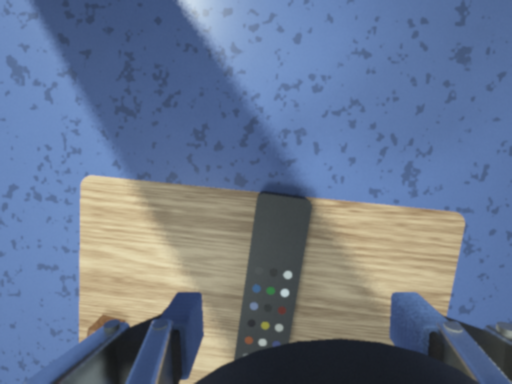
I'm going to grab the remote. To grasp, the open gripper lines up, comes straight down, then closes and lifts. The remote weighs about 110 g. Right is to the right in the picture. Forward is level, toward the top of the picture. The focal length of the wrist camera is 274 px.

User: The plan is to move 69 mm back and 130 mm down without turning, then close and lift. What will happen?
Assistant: It's held firmly, and lifts cleanly.

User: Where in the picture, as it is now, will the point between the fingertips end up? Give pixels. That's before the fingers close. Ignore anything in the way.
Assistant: (278, 303)
